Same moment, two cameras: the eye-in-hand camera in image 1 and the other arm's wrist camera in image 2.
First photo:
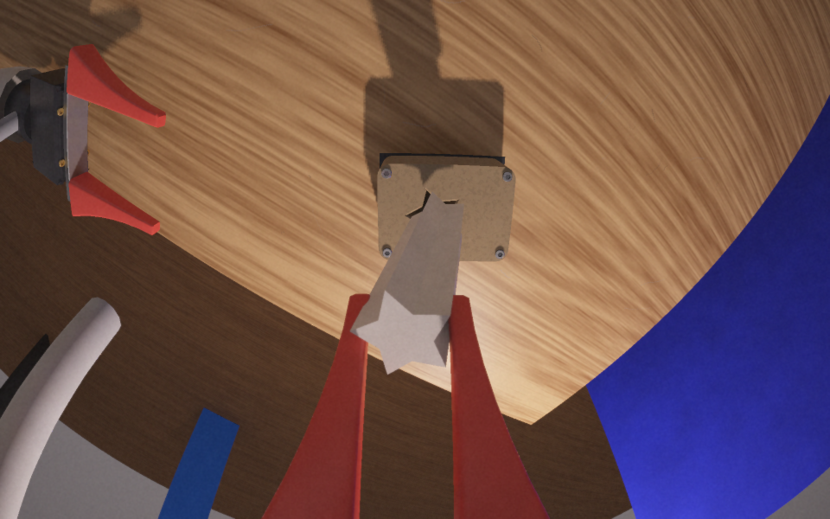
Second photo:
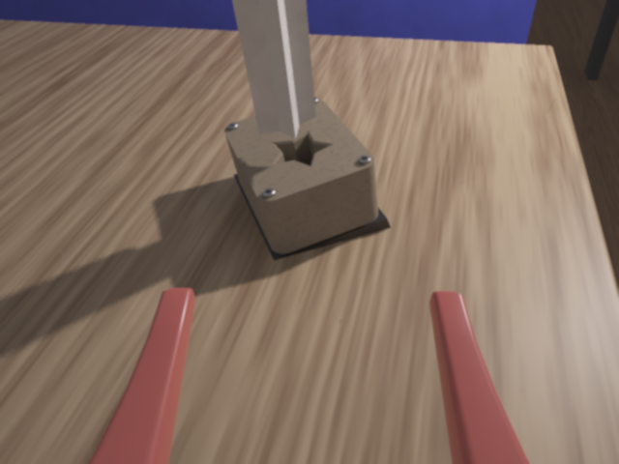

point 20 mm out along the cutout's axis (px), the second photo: (292, 115)
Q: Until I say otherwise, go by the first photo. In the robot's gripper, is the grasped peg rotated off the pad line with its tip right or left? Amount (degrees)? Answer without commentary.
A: right, 9 deg
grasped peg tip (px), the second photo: (284, 120)
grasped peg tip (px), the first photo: (440, 218)
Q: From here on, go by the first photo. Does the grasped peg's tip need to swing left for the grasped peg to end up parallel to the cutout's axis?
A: yes
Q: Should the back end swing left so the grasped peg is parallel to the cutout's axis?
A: no
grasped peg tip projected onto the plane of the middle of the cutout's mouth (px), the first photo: (437, 209)
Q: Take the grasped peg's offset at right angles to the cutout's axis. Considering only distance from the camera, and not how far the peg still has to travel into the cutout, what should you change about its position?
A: Move it farther from the camera
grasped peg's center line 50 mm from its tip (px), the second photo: (270, 25)
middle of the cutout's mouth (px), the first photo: (434, 215)
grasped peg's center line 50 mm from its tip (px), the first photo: (428, 254)
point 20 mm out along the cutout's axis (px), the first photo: (436, 226)
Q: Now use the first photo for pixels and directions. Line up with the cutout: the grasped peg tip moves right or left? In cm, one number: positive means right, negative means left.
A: -0.3
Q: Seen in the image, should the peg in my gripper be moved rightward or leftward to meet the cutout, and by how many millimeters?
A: Leftward, 3 mm
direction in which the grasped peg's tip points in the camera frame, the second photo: [0.08, 0.62, 0.78]
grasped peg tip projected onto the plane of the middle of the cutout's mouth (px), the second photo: (290, 149)
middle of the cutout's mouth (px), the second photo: (299, 149)
